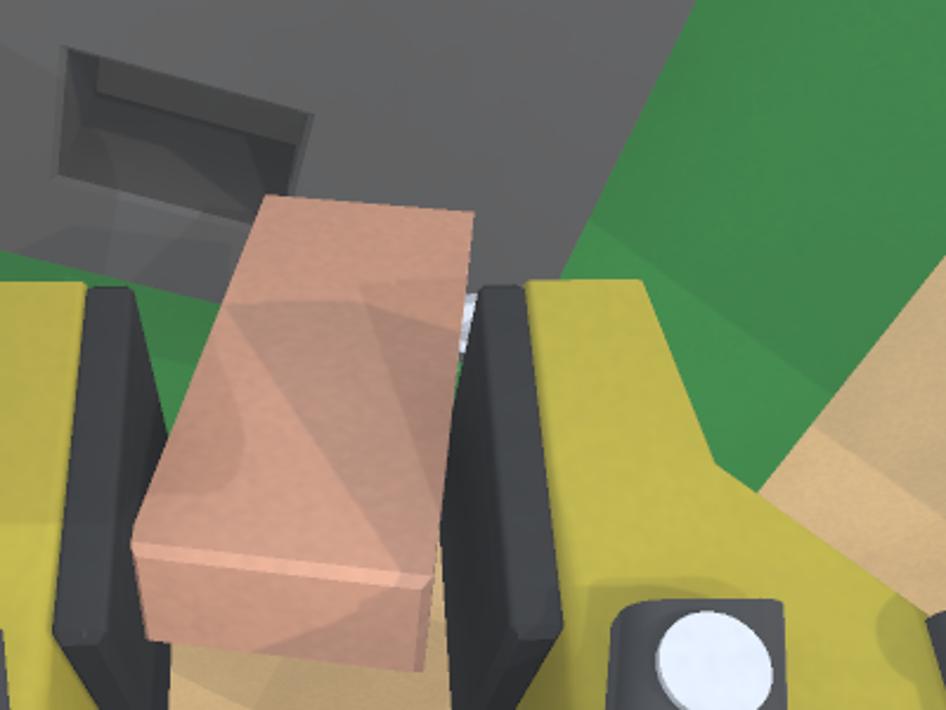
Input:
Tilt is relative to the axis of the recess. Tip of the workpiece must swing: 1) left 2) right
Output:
1
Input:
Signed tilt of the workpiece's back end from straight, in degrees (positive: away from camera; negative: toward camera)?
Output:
-3°
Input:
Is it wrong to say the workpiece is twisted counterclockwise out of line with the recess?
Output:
No
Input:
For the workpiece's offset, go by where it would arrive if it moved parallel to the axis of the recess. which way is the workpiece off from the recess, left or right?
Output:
right
